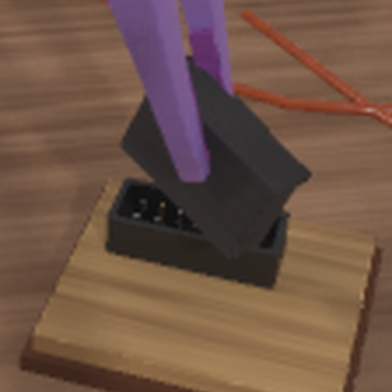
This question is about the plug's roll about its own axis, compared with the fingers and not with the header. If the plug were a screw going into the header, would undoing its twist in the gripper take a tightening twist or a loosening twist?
It would take a loosening twist of 27 degrees.

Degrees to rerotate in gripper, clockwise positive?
-27°

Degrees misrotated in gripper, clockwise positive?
+27°

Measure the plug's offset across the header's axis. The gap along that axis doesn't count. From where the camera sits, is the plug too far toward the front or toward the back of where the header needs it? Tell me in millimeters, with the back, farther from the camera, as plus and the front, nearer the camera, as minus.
-9.7 mm

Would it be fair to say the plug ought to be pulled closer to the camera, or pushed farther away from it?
pushed

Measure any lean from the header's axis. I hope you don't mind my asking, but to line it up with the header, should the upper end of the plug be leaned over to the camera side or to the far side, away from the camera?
Far side

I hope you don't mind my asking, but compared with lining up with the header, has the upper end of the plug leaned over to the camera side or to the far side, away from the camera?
Camera side

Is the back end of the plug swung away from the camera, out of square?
No

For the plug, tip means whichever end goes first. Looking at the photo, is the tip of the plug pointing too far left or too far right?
It's pointing too far left.

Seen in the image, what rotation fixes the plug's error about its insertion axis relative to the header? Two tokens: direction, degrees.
anticlockwise 27

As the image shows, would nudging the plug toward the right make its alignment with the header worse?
No

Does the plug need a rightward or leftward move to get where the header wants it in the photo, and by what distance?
Rightward, 2.2 mm
